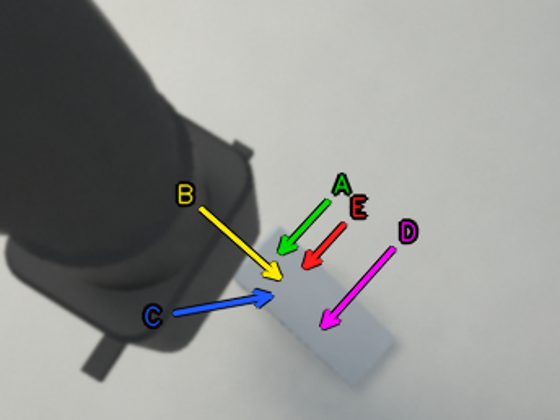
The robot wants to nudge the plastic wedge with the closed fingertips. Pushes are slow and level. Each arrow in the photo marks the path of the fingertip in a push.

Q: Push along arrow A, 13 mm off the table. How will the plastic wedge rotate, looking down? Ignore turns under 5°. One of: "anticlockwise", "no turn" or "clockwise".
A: anticlockwise
